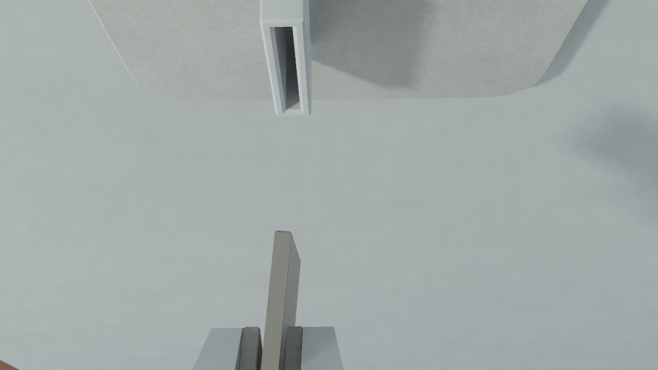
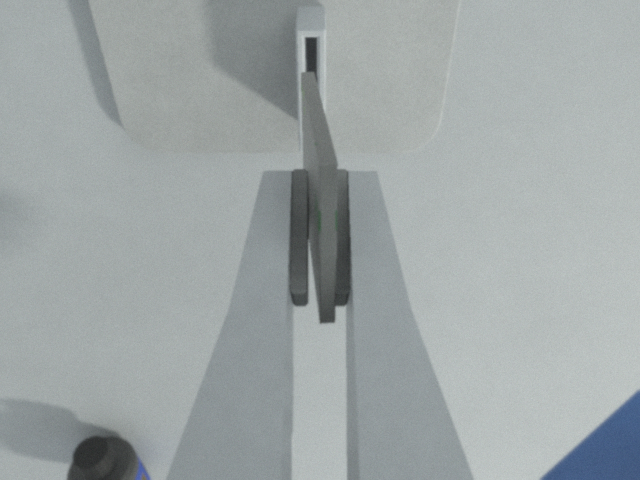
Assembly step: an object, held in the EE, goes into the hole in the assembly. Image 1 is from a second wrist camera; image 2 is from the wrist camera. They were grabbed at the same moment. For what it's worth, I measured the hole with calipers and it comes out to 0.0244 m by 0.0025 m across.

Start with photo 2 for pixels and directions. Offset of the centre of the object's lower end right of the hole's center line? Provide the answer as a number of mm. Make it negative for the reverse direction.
-0.3

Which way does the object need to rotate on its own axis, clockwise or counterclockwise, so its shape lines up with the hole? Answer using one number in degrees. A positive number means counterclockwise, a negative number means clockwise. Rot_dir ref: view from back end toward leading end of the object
0

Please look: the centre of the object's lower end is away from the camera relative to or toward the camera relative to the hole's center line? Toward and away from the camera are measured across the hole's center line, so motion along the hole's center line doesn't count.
toward

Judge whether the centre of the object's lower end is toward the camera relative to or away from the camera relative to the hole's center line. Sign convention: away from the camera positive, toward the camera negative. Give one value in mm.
-3.9

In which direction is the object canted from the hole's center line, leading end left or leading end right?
left

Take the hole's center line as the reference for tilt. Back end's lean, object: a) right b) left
a

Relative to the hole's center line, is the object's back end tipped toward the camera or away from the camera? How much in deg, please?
toward, 6 degrees

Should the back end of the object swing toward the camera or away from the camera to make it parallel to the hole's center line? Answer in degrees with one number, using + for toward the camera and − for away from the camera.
-6
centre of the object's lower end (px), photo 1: (289, 246)
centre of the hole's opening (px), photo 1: (288, 75)
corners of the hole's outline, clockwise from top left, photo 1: (273, 29), (292, 29), (300, 112), (285, 112)
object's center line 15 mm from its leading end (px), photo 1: (279, 355)
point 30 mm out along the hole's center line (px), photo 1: (286, 270)
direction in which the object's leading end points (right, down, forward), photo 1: [0.08, -0.96, 0.26]
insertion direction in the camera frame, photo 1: [-0.01, -0.94, 0.35]
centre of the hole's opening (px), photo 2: (311, 95)
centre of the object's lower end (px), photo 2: (308, 141)
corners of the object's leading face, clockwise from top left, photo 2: (300, 71), (313, 71), (315, 201), (303, 202)
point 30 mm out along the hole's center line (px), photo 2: (309, 175)
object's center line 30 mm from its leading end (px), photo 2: (326, 243)
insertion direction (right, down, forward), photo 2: [0.00, -0.65, 0.76]
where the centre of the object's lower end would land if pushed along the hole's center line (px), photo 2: (310, 78)
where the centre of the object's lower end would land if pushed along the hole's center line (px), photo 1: (291, 87)

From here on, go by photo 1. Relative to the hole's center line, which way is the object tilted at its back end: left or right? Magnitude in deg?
left, 5 degrees

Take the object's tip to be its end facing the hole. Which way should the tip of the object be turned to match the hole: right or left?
Left
